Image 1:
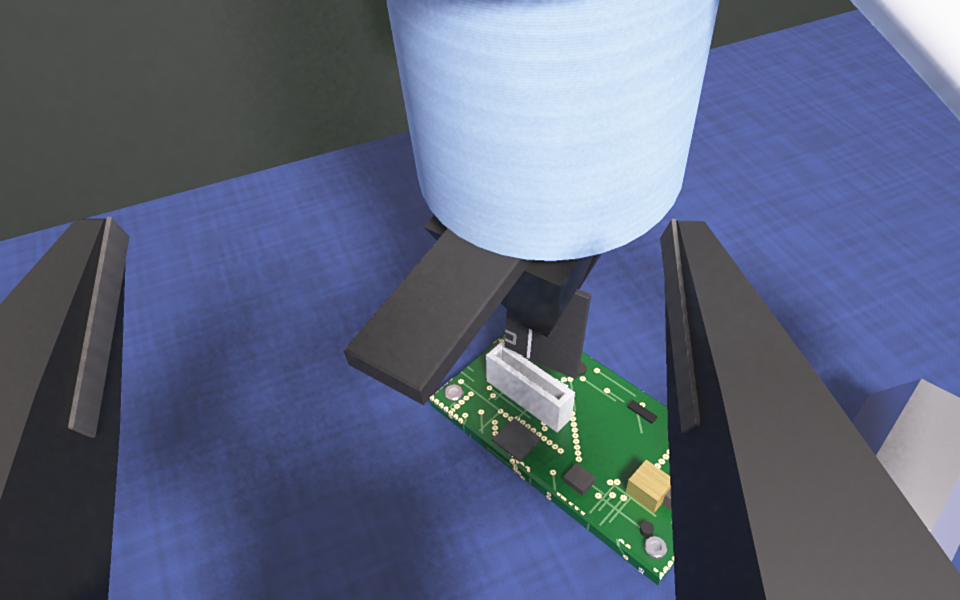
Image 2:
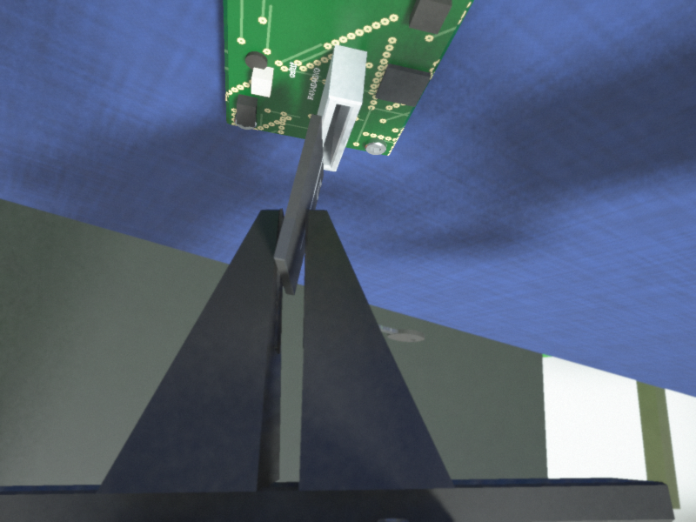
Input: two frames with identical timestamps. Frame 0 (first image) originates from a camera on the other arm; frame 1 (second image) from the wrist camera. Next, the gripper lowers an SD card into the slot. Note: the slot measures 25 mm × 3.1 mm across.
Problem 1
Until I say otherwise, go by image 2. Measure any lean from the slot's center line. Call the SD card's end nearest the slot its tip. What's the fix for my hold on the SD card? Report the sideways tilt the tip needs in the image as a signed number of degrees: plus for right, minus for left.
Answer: -6°
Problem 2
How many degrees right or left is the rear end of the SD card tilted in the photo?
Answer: 6° left.
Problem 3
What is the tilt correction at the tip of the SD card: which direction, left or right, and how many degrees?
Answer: Left, 6°
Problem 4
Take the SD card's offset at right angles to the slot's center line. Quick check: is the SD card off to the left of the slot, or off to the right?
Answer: It's off to the left.
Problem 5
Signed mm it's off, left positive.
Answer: 3.0 mm
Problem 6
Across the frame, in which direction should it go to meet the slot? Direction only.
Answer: right
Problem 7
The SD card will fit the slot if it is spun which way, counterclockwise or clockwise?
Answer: clockwise
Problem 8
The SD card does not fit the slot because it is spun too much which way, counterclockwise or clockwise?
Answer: counterclockwise
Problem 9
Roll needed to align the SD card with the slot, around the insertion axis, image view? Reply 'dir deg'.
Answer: cw 10
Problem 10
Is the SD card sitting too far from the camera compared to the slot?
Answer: No
